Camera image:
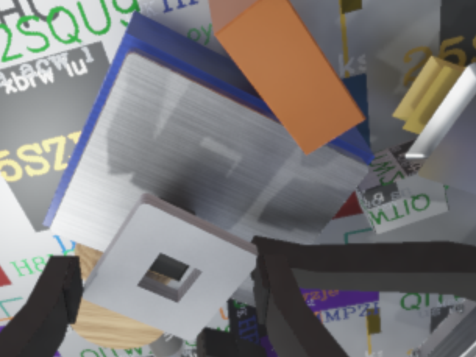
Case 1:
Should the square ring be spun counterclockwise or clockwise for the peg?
Counterclockwise

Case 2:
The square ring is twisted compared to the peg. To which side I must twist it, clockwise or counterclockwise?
Counterclockwise

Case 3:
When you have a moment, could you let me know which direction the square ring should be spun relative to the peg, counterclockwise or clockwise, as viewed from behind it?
Counterclockwise

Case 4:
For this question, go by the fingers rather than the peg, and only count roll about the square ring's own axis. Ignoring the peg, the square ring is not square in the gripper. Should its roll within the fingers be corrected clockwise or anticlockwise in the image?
Anticlockwise

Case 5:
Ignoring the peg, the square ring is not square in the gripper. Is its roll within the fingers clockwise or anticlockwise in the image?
Clockwise

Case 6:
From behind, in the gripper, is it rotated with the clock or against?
with
